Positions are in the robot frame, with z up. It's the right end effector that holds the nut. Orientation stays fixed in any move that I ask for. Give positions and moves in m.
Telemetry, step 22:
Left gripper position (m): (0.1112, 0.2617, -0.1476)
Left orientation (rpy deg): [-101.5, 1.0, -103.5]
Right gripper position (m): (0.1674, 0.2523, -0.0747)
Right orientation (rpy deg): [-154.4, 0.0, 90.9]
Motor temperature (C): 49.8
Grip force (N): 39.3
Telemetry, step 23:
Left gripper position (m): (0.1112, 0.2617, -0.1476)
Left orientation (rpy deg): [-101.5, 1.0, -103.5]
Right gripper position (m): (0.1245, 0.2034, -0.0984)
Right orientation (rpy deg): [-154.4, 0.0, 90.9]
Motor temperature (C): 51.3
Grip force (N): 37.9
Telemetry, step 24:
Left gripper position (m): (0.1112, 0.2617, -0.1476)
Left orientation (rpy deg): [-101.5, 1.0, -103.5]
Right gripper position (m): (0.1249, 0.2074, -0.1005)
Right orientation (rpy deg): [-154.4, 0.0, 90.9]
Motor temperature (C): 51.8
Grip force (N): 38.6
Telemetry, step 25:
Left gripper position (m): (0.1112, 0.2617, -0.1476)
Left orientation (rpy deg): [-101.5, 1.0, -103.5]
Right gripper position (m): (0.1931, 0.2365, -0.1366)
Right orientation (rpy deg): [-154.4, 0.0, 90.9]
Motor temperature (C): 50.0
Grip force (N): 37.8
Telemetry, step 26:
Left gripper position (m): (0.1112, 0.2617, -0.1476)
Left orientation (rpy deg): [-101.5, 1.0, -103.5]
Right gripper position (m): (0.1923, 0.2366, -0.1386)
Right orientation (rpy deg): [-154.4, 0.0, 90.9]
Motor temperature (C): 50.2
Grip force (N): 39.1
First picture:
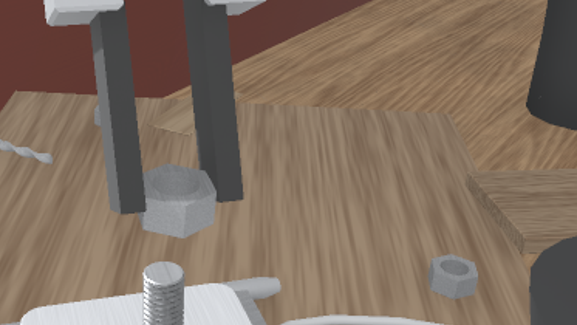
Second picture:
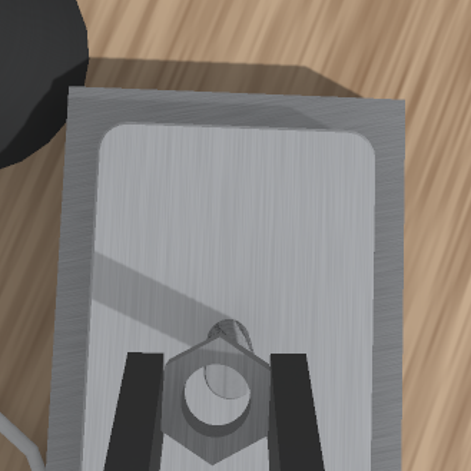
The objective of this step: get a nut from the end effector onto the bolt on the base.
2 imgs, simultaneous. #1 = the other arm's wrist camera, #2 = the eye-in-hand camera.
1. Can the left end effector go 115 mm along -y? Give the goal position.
(0.1112, 0.1467, -0.1476)
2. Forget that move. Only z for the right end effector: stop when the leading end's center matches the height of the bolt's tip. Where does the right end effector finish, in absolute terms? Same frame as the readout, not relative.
(0.1923, 0.2366, -0.1563)
